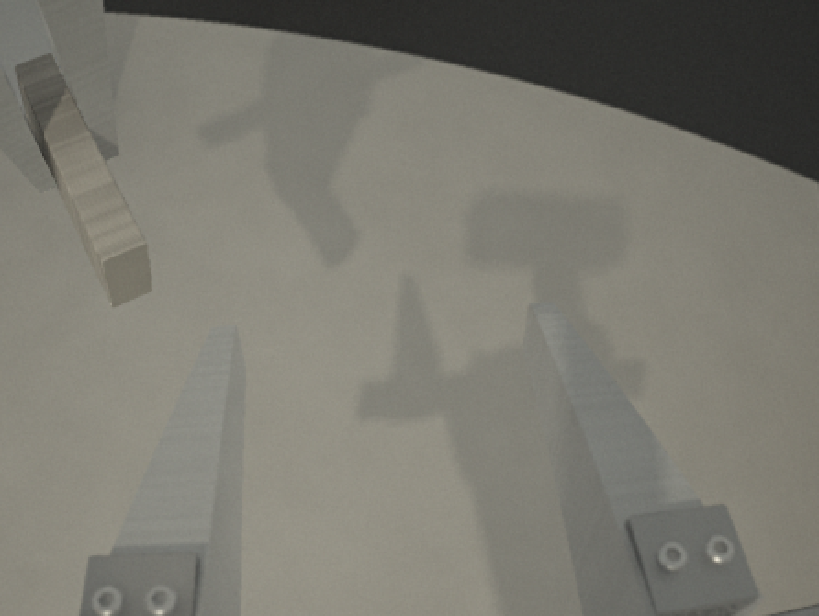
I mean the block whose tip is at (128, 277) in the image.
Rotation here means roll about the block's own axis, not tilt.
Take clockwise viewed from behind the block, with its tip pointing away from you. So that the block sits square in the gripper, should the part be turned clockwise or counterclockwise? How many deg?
clockwise, 8°

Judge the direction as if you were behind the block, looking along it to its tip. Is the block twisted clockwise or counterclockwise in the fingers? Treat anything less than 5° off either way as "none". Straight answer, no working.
counterclockwise

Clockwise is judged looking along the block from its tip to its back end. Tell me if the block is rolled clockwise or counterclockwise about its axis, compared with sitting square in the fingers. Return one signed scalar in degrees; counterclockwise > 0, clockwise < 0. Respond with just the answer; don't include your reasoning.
-8
